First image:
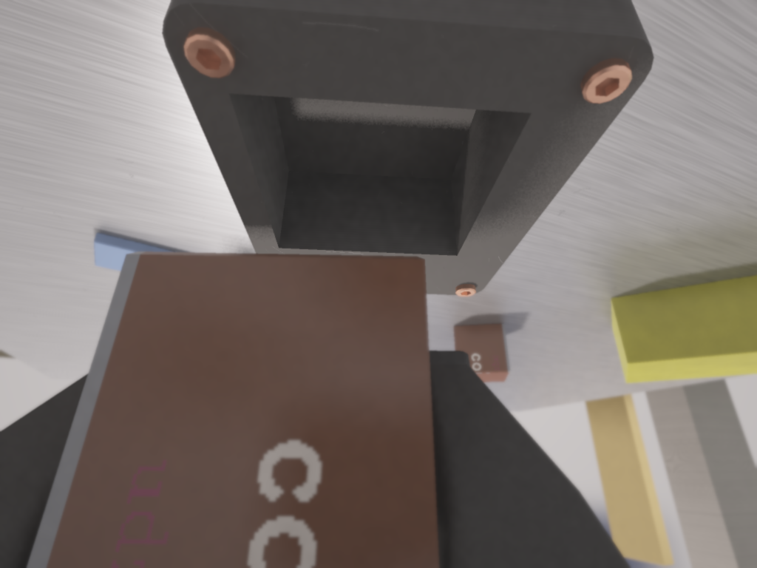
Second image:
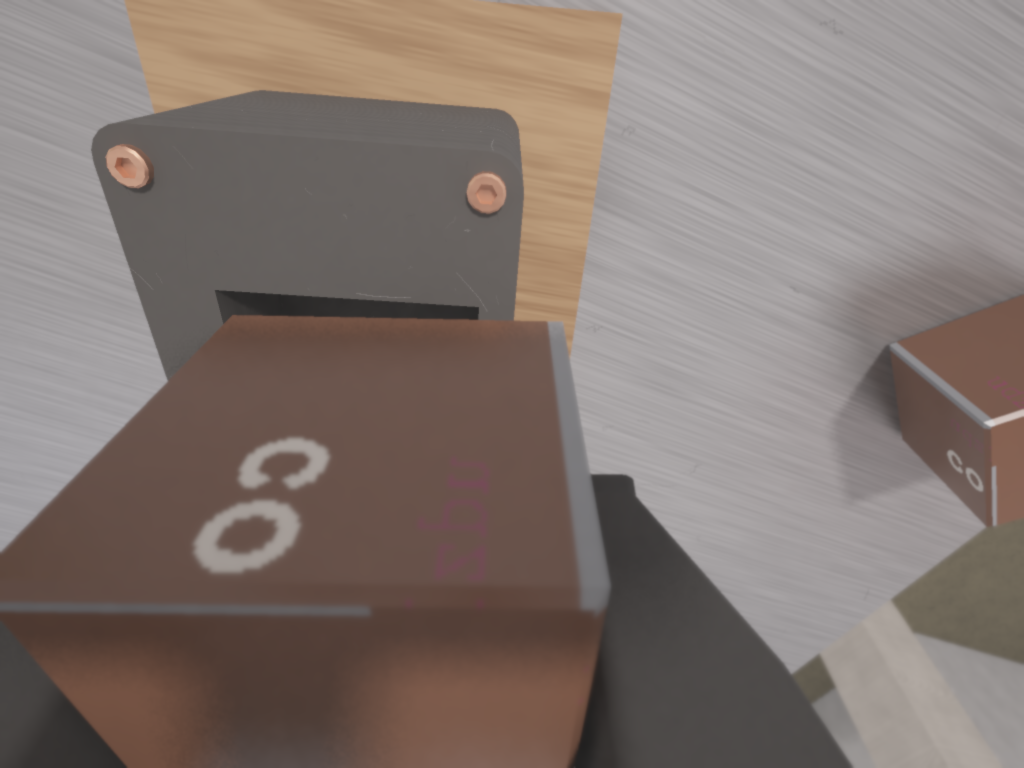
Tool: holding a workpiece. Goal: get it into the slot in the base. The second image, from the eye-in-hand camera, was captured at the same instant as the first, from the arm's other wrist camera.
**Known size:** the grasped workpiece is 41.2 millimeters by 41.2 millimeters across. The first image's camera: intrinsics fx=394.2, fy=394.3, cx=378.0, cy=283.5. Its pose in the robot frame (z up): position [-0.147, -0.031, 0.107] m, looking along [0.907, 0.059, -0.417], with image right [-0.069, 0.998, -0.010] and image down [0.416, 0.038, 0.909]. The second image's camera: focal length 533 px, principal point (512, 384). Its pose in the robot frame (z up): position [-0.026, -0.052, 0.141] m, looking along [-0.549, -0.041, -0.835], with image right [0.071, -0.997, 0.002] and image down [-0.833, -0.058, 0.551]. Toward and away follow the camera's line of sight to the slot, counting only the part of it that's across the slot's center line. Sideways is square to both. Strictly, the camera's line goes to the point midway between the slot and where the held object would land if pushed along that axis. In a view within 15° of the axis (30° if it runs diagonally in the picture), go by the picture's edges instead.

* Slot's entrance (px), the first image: (374, 196)
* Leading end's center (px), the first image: (300, 305)
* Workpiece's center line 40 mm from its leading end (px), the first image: (275, 562)
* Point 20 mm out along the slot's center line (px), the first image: (372, 293)
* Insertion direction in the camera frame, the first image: [0.01, -0.91, 0.42]
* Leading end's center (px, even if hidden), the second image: (412, 440)
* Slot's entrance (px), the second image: (359, 404)
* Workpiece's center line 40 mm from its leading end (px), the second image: (341, 741)
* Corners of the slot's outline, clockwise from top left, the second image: (214, 289), (479, 307), (471, 493), (263, 483)
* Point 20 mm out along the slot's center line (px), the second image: (328, 480)
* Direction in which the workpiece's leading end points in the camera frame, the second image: [0.00, -0.55, 0.83]
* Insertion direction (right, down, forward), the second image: [0.00, -0.55, 0.83]
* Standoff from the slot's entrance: 19.4 mm
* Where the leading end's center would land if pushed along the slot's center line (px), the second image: (429, 371)
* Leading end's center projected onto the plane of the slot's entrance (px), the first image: (309, 218)

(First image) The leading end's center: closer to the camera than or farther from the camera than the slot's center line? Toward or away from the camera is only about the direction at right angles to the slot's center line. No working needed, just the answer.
Farther

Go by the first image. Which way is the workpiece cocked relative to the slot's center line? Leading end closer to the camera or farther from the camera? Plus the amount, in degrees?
0°

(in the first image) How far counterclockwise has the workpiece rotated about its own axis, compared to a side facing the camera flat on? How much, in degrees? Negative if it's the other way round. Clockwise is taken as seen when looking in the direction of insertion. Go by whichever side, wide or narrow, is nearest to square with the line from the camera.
11

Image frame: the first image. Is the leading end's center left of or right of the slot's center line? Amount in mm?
Left, 12.6 mm

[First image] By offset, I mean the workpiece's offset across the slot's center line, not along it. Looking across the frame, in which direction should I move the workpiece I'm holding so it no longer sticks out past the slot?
To the right.

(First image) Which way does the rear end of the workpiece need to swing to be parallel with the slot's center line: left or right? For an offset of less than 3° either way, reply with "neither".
neither

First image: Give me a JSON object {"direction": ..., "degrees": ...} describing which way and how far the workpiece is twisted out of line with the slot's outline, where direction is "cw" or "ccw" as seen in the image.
{"direction": "ccw", "degrees": 3}

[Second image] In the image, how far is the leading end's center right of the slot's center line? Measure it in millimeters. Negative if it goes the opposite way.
10.0

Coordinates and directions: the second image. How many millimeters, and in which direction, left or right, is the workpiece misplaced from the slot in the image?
10.0 mm, right

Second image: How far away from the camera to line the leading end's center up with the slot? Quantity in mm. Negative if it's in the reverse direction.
11.8
